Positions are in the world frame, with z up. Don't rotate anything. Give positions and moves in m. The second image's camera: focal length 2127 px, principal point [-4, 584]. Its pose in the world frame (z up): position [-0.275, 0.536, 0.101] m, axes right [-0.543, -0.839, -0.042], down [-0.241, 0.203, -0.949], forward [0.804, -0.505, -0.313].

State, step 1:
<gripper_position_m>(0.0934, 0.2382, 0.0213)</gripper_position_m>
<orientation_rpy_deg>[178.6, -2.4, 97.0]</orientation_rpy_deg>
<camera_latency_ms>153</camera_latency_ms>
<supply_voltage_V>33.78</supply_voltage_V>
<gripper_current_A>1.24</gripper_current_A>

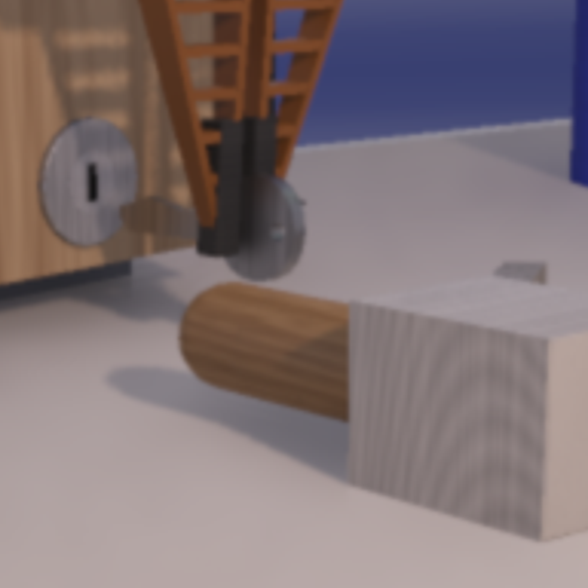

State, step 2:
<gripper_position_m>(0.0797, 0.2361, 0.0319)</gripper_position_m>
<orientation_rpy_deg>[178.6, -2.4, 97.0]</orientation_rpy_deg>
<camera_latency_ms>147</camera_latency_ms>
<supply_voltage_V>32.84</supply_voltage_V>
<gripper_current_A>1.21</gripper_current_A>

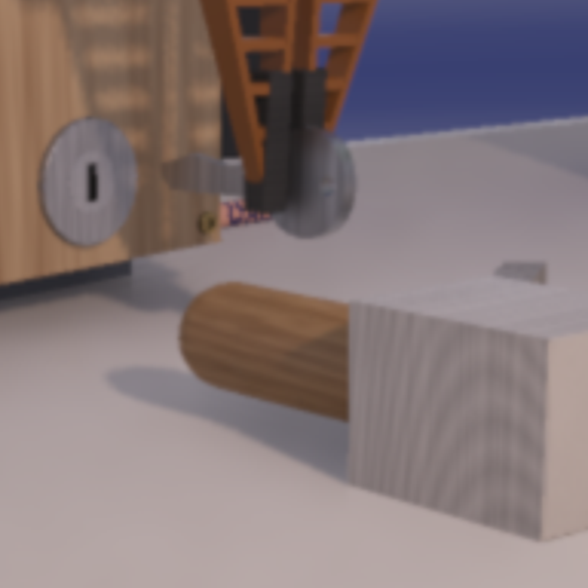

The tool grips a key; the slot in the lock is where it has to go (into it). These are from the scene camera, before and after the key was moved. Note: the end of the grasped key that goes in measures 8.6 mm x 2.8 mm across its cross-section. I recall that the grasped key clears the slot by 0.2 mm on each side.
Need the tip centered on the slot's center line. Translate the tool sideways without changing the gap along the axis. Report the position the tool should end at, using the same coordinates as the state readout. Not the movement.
(0.0797, 0.2361, 0.0270)
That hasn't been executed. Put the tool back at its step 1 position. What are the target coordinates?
(0.0934, 0.2382, 0.0213)
